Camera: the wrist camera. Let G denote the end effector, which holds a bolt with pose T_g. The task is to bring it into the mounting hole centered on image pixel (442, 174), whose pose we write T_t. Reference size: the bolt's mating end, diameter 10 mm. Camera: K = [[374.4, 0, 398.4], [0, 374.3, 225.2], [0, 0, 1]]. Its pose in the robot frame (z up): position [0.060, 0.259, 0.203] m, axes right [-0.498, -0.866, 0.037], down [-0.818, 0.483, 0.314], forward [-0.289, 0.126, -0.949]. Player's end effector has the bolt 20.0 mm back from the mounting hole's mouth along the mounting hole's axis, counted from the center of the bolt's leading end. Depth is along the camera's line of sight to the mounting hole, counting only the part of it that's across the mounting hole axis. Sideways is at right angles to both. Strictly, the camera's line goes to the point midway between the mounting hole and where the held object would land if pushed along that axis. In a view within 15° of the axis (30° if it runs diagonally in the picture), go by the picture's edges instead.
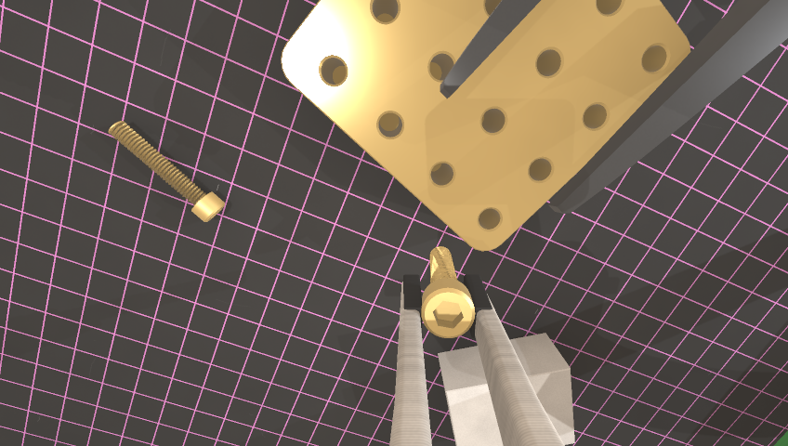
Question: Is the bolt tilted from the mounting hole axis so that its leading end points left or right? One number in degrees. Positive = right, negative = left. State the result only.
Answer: +2
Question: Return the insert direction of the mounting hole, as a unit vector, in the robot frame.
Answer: [0.00, 0.00, -1.00]
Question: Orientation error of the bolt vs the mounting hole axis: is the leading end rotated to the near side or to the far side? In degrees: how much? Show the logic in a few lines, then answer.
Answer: Leading end at (440, 256)
50 mm back along its center line: (445, 294)
If it were straight, that would be at (461, 314)
The difference has a component of 23.9 px to the near side
At about 2.66 px/mm, that's 23.9 / 2.66 = 9.0 mm
Its back end leans asin(9.0 / 50) = 10° that way, so its leading end points to the far side
So: Far side, 10 deg
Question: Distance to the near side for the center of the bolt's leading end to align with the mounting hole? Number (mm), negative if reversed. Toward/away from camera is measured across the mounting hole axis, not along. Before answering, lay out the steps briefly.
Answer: Leading end at (440, 256), mounting hole at (442, 174)
Gap along the axis ≈ 20.0 mm
Pushed straight in, it lands at (434, 241)
Its miss has a component of 55.9 px to the far side
Scale that way ≈ 1.92 px/mm
Offset = 55.9 / 1.92 = 29.1 mm
So: +29.1
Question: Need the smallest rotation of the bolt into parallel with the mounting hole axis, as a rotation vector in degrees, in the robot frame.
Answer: [1, -10, 0]
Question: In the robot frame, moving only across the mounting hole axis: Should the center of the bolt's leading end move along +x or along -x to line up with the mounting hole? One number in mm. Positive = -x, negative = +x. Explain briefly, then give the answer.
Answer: Move right ≈ 18.1 mm, along [-0.04, -1.00, 0.00]
Move to the far side ≈ -29.1 mm, along [-1.00, 0.04, 0.00]
x: 18.1 × -0.04 + -29.1 × -1.0 = 28.4 mm
So: -28.4
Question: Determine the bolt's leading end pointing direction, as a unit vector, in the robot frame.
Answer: [-0.18, -0.03, -0.98]
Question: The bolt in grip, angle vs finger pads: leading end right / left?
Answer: Right
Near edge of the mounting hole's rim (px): (437, 164)
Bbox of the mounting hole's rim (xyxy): [431, 163, 453, 185]
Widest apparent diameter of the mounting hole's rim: 23 px
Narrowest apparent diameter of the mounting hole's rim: 22 px
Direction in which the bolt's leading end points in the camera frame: [0.08, -0.17, 0.98]
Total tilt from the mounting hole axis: 11 deg
